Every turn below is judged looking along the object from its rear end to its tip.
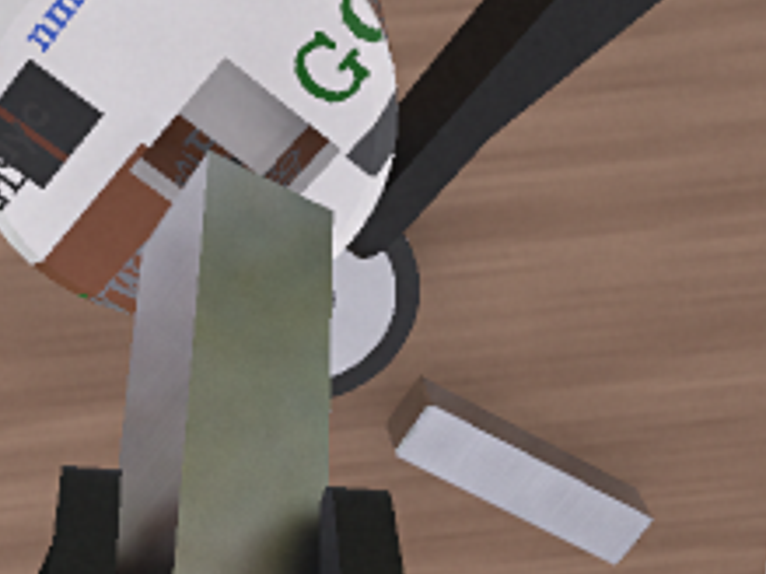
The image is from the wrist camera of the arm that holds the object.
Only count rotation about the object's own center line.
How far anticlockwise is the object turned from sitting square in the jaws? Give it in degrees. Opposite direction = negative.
-23
